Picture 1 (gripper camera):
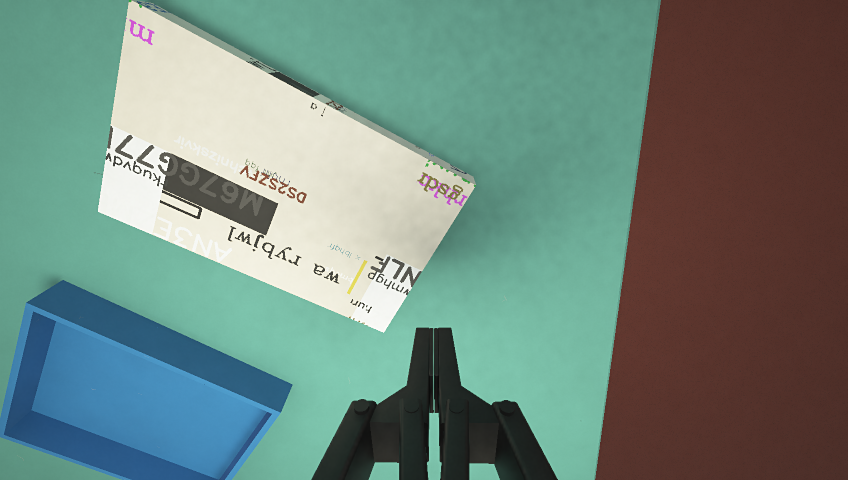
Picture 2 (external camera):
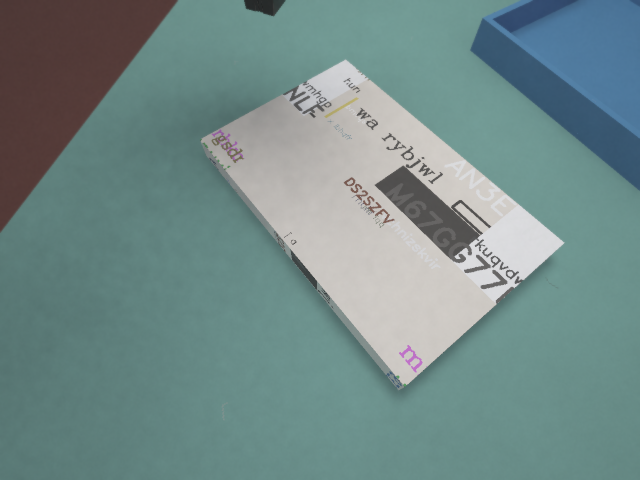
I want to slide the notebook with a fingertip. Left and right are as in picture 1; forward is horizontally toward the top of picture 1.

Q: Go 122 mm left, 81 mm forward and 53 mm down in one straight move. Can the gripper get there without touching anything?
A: No
